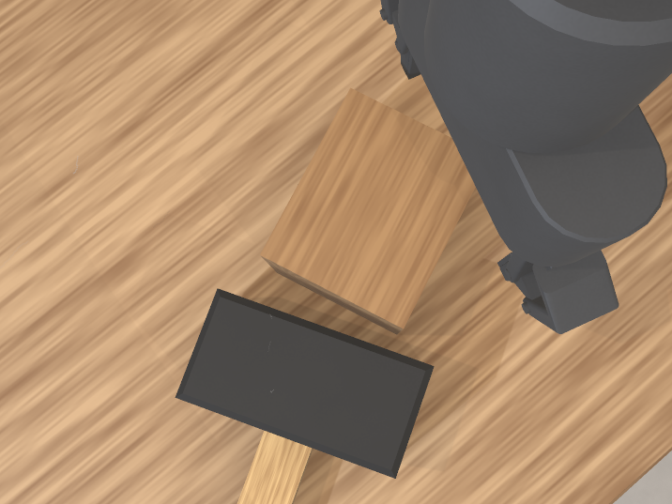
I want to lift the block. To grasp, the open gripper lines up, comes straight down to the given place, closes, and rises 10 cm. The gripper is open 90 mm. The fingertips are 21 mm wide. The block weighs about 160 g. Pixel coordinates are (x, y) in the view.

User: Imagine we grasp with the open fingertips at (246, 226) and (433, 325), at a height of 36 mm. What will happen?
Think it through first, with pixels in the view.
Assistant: Way in: clear.
The fingers overlap it by 18 mm from their tips.
Width at the pads: 63 mm
Once gripped, the pads press on it head-on.
Weight: about 160 g
Center of mass: (375, 219), 34 mm horizontally from the middle of where it's gripped
The pads can hold that.
Answer: It's held firmly, and lifts cleanly.
